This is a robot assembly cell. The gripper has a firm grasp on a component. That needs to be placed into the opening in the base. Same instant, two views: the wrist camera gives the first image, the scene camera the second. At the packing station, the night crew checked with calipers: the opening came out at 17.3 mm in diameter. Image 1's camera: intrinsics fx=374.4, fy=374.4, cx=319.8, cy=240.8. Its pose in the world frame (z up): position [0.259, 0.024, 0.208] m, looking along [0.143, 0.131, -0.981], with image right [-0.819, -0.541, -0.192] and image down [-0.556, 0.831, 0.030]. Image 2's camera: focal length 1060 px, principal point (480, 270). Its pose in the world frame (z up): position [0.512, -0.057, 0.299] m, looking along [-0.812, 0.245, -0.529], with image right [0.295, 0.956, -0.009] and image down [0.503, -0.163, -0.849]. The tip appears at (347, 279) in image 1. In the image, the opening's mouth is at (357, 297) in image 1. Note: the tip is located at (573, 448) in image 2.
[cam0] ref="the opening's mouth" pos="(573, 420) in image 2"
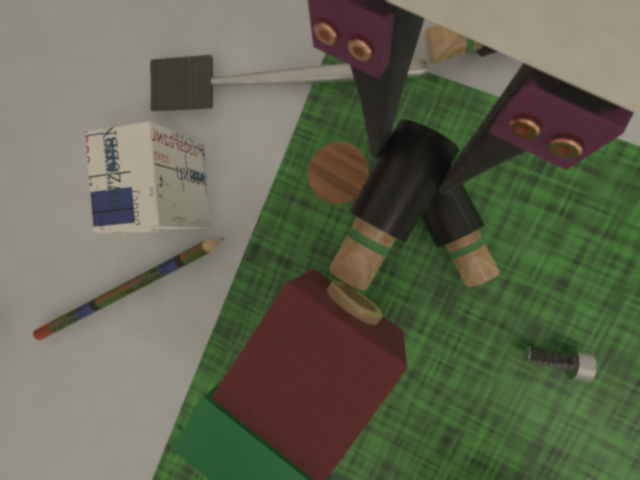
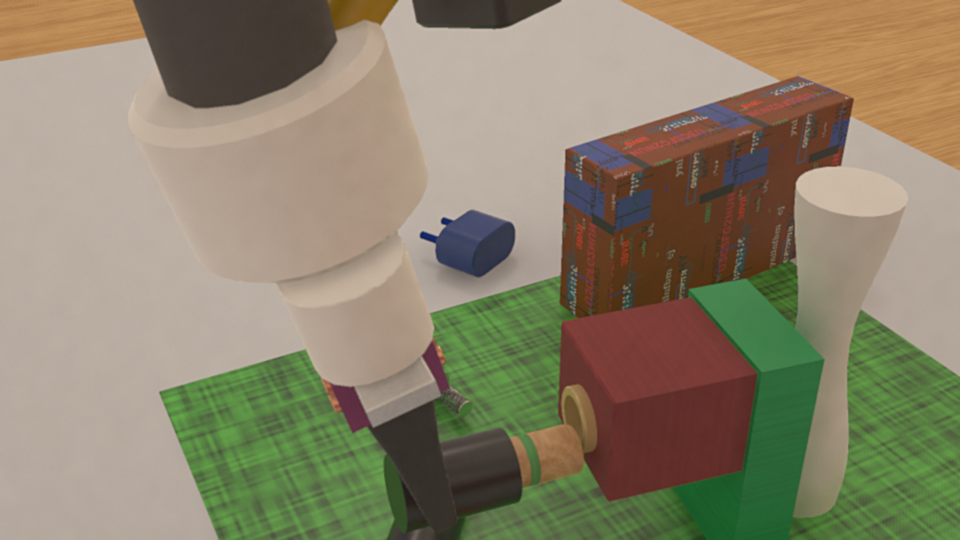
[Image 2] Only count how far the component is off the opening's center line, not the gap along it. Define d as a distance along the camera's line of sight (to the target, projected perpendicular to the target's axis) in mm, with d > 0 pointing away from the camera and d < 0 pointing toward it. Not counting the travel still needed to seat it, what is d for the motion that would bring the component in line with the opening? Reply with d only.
1.5
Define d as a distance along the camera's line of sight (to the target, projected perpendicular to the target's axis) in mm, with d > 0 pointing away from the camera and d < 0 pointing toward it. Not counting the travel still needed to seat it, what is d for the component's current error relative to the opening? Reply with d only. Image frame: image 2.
-1.5
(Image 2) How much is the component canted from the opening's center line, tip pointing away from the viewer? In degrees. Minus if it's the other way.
+4
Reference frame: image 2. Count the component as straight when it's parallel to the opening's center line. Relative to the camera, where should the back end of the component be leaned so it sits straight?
Away from the camera
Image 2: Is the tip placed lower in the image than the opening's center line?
yes
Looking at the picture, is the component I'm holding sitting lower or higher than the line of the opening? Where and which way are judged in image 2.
lower
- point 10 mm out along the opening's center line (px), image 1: (372, 276)
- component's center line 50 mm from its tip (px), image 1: (411, 166)
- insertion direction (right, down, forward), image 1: [-0.54, 0.83, 0.13]
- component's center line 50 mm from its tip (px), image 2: (432, 484)
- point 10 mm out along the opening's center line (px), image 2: (545, 426)
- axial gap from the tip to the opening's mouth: 2.7 mm
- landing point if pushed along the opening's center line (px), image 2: (580, 446)
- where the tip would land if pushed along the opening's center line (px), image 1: (343, 284)
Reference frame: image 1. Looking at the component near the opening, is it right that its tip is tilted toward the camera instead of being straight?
No
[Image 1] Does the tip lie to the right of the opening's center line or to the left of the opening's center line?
left
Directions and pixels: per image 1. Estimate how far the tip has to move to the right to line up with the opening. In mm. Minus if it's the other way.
+7.3
